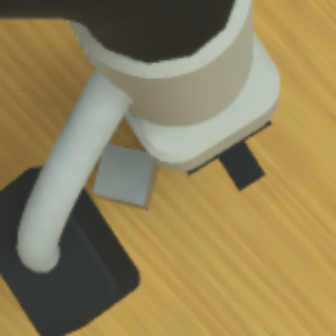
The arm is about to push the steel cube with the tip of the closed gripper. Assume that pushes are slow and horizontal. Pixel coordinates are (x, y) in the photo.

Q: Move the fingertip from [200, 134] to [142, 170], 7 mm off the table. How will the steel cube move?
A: It slides along with almost no turn.

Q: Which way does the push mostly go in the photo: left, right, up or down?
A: left
